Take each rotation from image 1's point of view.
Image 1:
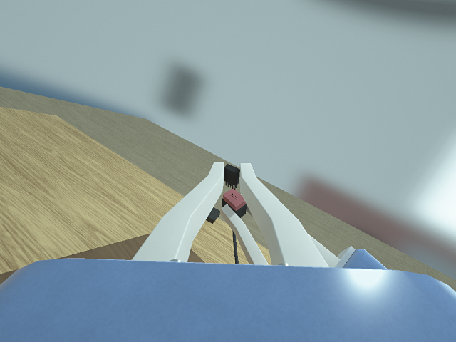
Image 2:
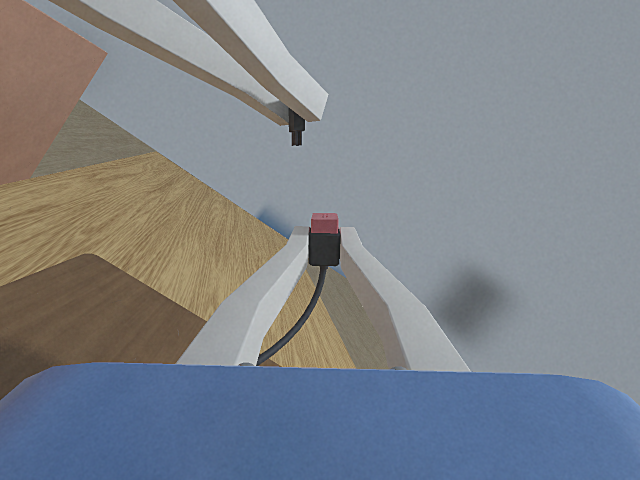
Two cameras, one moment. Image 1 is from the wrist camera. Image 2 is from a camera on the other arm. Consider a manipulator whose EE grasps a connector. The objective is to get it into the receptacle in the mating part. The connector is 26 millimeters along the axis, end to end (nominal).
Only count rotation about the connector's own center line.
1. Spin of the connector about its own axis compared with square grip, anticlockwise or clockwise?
Clockwise
